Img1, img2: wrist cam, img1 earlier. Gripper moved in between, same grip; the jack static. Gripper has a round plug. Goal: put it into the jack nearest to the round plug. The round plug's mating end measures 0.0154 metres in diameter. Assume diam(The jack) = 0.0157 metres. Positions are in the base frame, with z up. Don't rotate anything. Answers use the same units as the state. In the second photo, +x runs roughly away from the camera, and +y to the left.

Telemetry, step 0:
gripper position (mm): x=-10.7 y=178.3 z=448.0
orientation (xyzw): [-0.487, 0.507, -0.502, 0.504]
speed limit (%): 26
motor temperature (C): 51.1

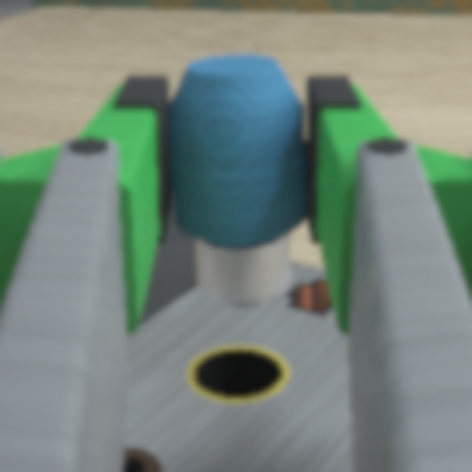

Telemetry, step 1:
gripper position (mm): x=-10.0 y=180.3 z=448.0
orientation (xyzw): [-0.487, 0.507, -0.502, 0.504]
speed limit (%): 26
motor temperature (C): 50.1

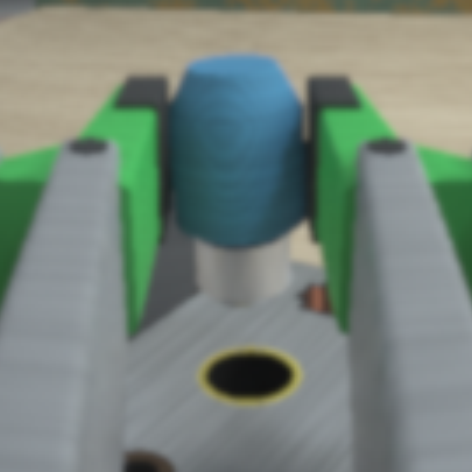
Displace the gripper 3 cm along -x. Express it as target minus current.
x=-30.0 y=0.0 z=0.0
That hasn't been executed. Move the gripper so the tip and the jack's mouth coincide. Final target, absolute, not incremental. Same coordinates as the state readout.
x=-10.7 y=179.9 z=431.0
